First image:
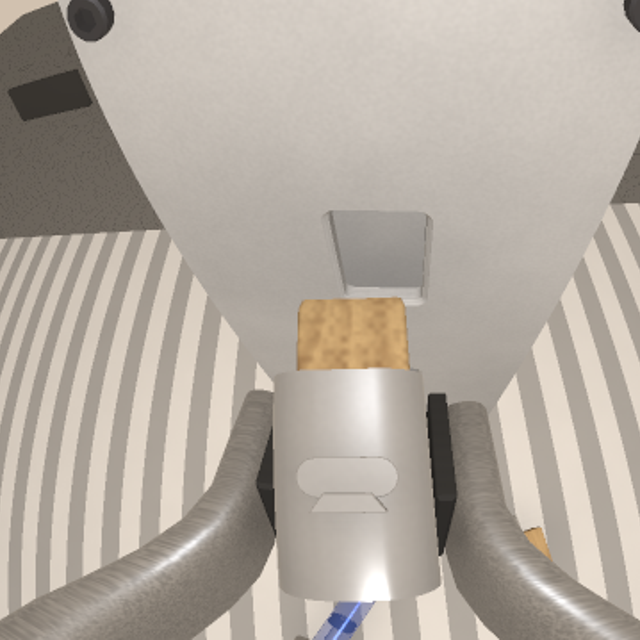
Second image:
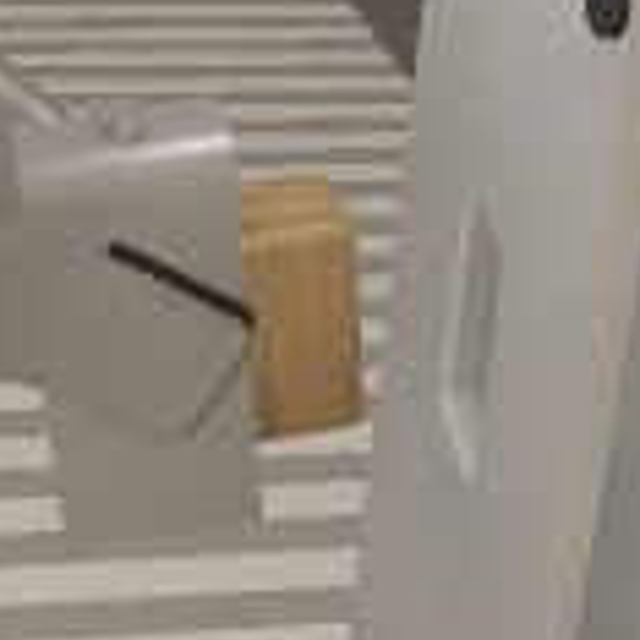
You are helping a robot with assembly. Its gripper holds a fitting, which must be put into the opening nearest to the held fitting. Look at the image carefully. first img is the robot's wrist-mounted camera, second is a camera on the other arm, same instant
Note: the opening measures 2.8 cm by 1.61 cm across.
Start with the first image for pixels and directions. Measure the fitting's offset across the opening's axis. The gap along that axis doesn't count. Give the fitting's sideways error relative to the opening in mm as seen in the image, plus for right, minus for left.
-3.2 mm
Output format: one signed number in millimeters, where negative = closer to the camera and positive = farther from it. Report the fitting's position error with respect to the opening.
-2.5
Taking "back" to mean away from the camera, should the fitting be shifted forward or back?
back
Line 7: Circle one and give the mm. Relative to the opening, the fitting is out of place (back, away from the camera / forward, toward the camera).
Forward, toward the camera, 2.5 mm
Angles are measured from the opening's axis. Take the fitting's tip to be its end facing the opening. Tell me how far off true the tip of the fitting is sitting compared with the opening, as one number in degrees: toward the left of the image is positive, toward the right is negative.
6°
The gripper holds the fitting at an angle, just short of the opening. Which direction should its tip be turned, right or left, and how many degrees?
Right, 6 degrees
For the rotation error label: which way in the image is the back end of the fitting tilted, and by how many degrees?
Right, 6°
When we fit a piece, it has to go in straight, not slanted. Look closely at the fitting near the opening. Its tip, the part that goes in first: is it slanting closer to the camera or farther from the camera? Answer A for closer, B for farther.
A
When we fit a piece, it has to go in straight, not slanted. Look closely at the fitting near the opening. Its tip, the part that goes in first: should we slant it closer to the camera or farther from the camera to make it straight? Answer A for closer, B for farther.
B
